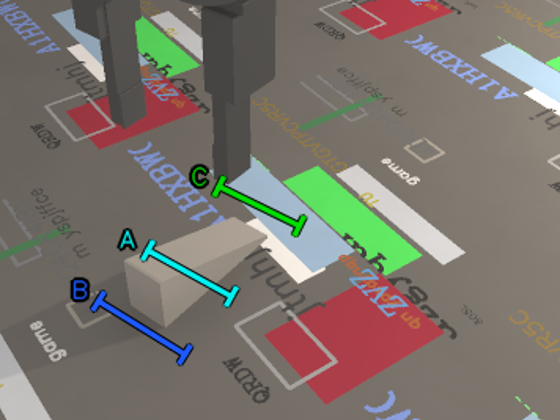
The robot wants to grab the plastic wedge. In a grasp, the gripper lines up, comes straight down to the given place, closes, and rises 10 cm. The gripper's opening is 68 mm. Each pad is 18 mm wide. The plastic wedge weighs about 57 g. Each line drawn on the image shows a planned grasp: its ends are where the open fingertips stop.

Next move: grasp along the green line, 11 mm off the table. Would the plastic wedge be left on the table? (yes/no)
yes
